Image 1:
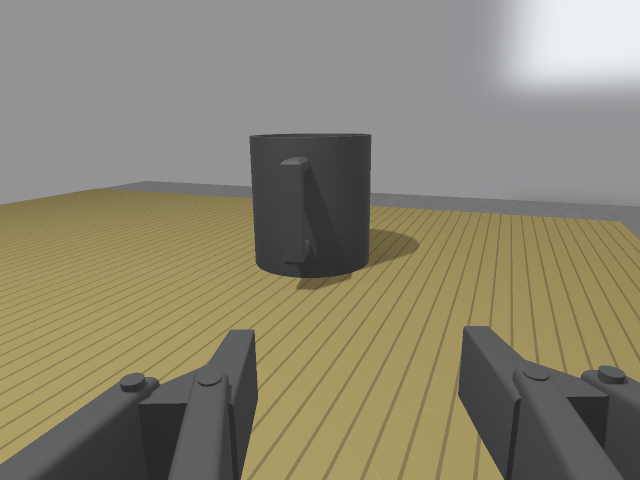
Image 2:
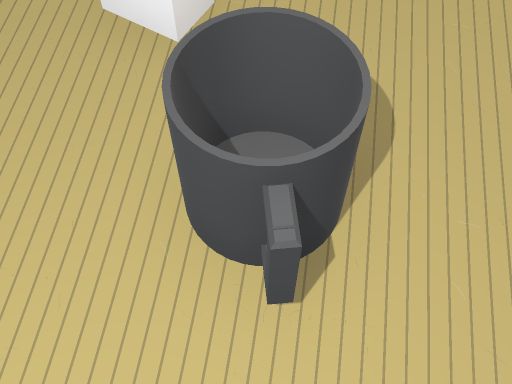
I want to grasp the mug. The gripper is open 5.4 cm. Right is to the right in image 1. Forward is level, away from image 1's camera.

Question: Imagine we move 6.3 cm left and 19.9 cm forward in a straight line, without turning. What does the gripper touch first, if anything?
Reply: The mug
